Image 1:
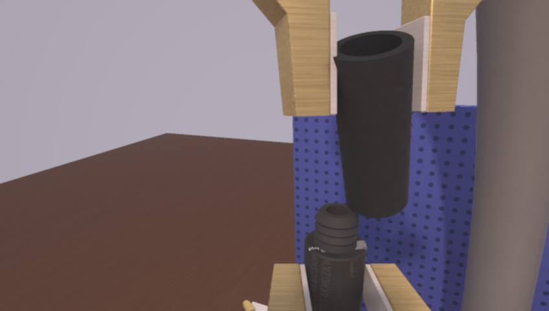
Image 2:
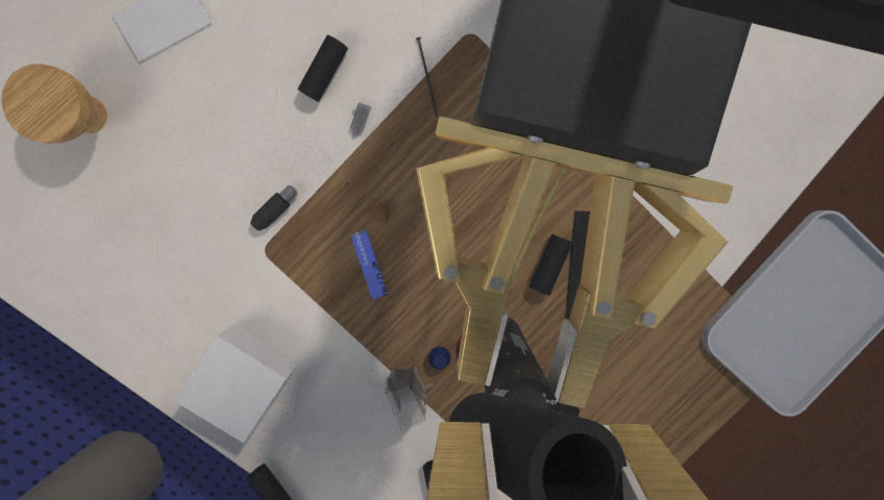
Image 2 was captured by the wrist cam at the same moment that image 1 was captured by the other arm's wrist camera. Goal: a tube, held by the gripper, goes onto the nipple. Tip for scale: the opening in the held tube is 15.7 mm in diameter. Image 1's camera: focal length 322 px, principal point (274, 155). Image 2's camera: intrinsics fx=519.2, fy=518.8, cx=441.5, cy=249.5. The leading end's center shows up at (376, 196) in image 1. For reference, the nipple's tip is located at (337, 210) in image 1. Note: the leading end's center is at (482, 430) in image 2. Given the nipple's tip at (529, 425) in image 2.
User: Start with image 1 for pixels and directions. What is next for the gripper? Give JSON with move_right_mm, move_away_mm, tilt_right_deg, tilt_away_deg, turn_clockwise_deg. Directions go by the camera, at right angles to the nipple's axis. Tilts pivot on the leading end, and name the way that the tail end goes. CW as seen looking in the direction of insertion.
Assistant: {"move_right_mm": -12.7, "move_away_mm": -6.5, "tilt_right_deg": 7, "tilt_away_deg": 22, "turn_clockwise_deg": 0}

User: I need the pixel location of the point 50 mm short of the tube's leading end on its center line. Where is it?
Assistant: (370, 59)

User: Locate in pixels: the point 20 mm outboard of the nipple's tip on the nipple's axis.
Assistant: (341, 155)

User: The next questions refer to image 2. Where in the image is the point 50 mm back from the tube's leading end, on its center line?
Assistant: (568, 471)

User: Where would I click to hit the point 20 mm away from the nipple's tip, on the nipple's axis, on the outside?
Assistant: (541, 459)

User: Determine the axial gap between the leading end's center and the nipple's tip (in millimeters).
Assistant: 4.1 mm

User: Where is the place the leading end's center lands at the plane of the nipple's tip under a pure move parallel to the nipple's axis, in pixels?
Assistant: (481, 424)

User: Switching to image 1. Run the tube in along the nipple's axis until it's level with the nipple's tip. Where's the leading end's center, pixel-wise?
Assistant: (374, 206)
